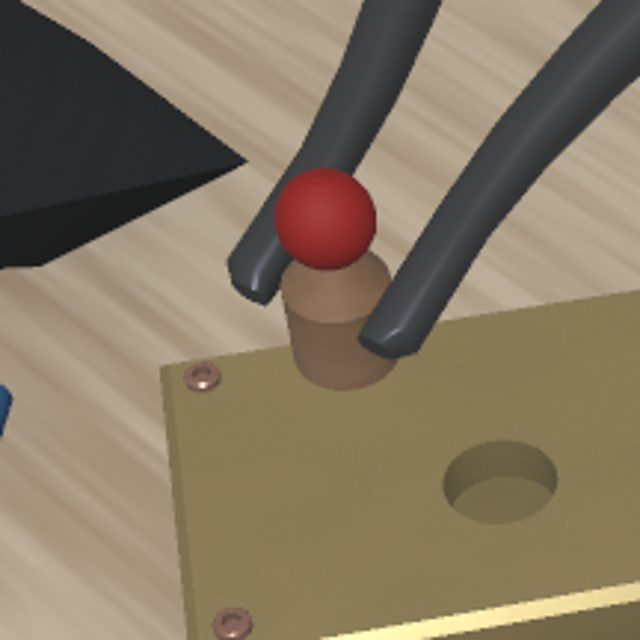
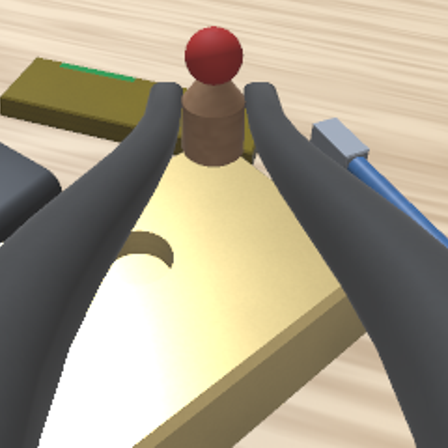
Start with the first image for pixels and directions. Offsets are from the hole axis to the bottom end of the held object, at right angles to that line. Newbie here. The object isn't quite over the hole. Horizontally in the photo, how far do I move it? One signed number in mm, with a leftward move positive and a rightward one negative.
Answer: -15.3 mm

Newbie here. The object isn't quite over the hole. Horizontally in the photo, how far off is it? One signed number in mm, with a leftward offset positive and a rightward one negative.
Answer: +15.3 mm

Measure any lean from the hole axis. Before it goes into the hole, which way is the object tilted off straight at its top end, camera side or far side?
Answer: Camera side
